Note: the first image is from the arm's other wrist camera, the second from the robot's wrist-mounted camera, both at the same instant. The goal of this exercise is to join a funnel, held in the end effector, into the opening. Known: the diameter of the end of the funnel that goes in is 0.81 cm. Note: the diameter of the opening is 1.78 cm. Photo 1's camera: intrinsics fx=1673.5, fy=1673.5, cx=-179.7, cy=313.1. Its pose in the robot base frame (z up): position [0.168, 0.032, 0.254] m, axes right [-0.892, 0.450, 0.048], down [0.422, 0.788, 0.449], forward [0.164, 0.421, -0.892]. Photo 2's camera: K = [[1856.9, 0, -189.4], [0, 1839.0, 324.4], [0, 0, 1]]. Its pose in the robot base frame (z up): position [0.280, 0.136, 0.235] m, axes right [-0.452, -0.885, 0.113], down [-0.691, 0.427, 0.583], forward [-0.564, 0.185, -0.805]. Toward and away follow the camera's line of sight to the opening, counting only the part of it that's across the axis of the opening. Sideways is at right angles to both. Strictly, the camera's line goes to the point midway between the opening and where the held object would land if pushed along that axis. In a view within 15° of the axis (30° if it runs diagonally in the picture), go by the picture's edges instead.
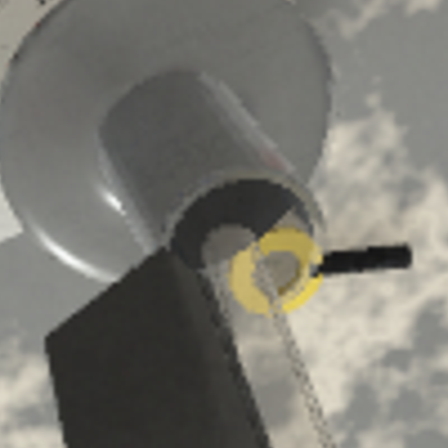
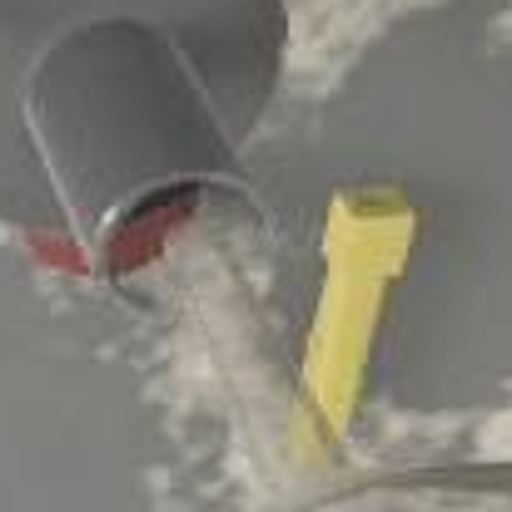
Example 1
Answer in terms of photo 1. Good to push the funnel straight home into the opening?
No. Tilt the funnel's tail end 6.0° to the right and 4.3° toward the top of the picture, pivoting on its tip. Then slide it straight in.
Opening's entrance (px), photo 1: (241, 246)
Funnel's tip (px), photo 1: (230, 249)
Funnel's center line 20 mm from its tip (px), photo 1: (257, 336)
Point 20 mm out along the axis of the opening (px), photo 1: (290, 321)
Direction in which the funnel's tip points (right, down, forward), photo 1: [0.06, -0.52, 0.86]
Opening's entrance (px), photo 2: (185, 249)
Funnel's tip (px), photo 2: (194, 243)
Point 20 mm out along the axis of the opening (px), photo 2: (240, 357)
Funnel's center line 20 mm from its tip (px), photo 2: (238, 335)
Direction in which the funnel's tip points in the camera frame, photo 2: [-0.04, -0.50, 0.87]
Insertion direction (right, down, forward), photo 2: [-0.11, -0.58, 0.80]
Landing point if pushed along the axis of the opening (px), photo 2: (190, 235)
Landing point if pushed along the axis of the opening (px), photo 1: (227, 244)
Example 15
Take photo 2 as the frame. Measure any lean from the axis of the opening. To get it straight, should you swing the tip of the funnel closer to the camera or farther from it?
closer
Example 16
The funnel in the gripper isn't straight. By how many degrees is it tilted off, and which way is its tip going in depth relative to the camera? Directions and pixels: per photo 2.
7.4°, tip away from the camera
